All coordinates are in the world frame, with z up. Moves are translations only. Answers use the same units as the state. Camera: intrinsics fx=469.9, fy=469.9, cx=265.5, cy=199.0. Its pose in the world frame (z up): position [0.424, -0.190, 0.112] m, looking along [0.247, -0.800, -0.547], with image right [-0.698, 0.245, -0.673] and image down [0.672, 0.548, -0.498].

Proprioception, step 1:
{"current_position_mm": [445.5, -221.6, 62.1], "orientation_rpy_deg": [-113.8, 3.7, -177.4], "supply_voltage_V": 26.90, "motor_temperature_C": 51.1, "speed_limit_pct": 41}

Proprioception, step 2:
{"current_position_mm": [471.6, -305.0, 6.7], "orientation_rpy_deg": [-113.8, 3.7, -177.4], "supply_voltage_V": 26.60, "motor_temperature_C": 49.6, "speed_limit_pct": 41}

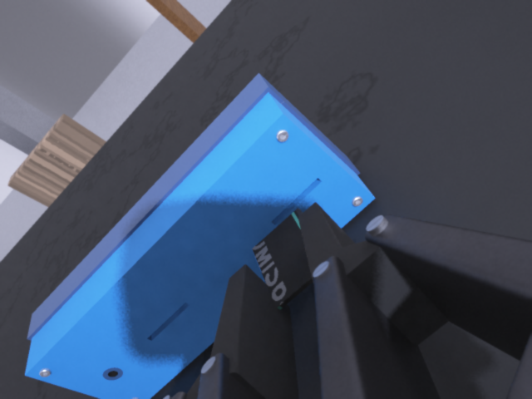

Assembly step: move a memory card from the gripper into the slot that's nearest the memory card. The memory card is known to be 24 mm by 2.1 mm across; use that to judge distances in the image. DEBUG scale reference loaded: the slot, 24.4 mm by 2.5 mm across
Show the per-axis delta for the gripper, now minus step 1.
[26.1, -83.4, -55.4]
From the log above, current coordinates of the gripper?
[471.6, -305.0, 6.7]
